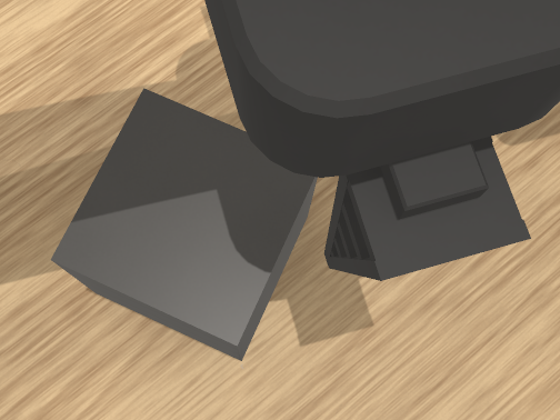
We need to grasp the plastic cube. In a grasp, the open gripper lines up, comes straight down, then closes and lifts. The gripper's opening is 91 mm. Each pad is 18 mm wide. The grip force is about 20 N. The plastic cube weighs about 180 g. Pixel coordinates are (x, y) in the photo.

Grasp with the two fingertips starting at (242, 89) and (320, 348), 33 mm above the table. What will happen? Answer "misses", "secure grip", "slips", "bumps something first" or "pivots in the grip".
slips
